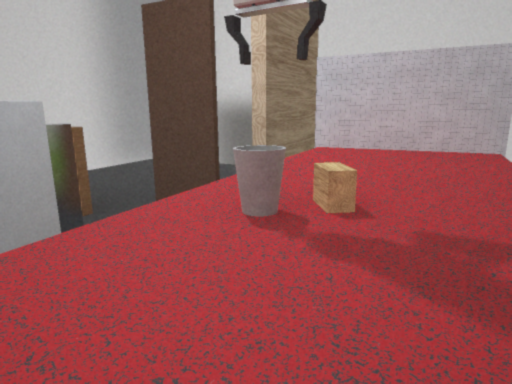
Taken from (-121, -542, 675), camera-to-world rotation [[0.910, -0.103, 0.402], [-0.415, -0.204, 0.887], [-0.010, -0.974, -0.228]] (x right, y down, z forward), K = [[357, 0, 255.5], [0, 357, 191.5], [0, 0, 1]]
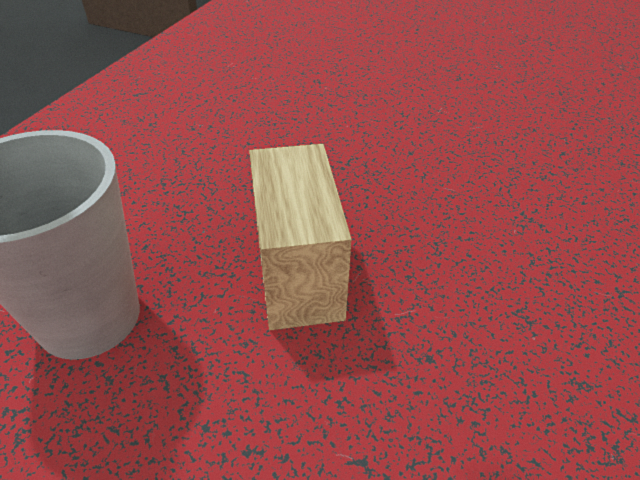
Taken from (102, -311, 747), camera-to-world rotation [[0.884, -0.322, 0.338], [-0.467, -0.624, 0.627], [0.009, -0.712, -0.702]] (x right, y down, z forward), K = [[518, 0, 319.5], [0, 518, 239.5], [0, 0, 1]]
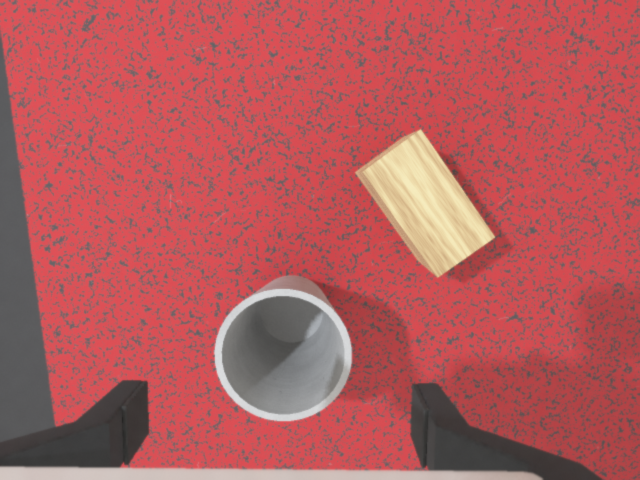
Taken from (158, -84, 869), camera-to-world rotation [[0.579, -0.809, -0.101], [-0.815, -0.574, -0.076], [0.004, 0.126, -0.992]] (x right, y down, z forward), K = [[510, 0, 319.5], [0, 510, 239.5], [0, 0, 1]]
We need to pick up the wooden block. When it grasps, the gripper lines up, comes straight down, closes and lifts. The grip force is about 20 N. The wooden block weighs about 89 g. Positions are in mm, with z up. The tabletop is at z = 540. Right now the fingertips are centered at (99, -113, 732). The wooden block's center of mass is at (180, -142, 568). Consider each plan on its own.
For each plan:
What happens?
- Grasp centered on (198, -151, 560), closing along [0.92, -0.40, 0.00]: A finger hits the wooden block on the way in.
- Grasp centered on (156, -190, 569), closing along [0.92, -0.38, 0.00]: The fingers miss it, and close on air.
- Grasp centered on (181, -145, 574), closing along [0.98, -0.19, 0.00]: It's held firmly, and lifts cleanly.
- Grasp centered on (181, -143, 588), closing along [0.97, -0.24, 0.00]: It's held firmly, and lifts cleanly.
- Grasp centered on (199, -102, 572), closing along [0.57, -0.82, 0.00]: It slips out as the fingers close.
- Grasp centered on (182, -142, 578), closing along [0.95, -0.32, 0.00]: It's held firmly, and lifts cleanly.
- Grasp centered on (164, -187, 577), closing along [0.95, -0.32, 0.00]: The fingers miss it, and close on air.
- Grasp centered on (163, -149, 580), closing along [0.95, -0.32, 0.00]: A finger hits the cup on the way in.
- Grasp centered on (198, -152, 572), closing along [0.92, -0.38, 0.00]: A finger hits the wooden block on the way in.
